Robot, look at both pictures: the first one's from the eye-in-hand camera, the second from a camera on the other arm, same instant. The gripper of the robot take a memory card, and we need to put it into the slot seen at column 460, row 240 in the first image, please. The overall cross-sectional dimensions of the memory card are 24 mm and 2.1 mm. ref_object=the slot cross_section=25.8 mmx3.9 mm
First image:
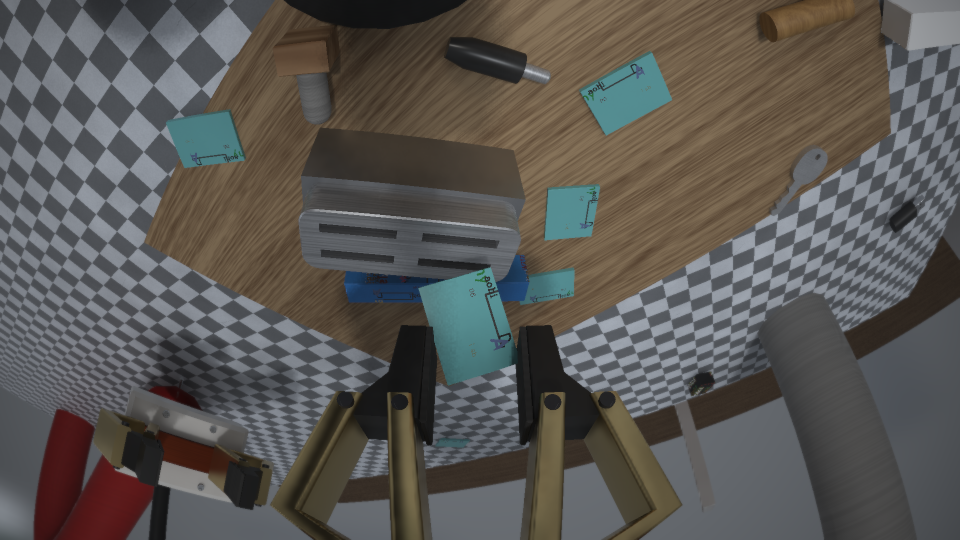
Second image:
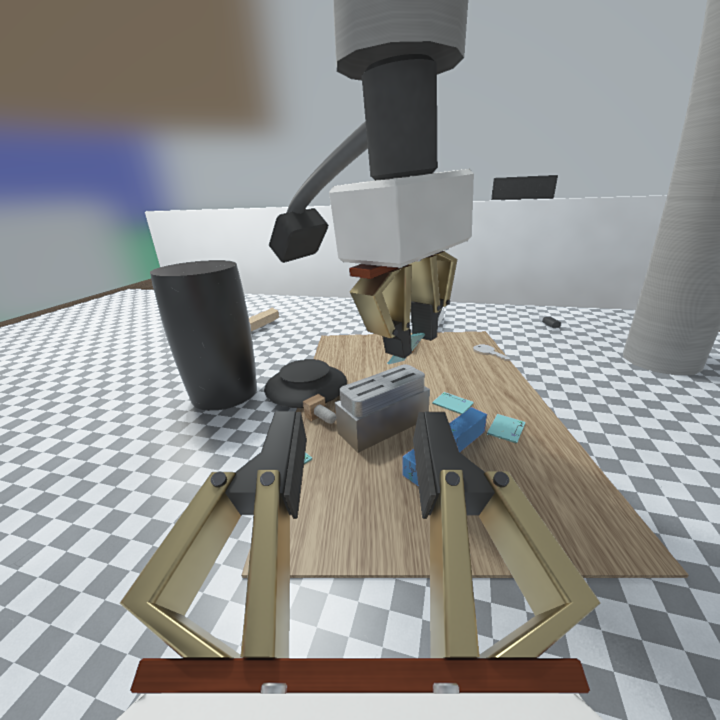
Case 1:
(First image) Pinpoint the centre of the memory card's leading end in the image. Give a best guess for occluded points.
(454, 277)
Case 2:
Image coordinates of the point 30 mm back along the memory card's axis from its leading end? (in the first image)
(482, 368)
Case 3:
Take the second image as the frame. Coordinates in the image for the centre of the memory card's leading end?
(395, 362)
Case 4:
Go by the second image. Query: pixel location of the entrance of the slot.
(394, 372)
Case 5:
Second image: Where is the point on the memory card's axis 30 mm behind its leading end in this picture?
(416, 336)
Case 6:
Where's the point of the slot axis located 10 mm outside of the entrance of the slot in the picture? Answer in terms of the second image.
(394, 362)
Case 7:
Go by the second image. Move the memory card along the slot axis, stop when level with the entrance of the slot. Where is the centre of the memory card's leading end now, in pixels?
(395, 374)
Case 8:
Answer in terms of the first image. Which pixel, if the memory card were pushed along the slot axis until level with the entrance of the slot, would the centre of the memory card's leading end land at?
(453, 249)
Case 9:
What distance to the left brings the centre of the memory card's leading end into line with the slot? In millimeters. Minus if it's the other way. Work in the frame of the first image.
-2.7
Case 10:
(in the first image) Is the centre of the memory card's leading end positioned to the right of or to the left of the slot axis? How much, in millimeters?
left, 2.7 mm
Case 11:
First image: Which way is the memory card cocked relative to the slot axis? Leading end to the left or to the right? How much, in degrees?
left, 13°
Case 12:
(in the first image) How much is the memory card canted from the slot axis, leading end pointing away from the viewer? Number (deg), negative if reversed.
-31
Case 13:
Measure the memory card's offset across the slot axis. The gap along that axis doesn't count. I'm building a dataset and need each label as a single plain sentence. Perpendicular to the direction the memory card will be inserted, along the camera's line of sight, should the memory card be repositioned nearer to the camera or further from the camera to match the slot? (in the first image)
It should be repositioned nearer to the camera.
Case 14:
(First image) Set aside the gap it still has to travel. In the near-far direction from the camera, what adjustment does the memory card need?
Move it nearer the camera.
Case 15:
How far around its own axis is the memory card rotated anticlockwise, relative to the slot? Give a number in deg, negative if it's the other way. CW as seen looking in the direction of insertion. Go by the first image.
12
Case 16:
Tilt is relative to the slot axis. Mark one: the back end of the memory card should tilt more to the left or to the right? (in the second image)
left
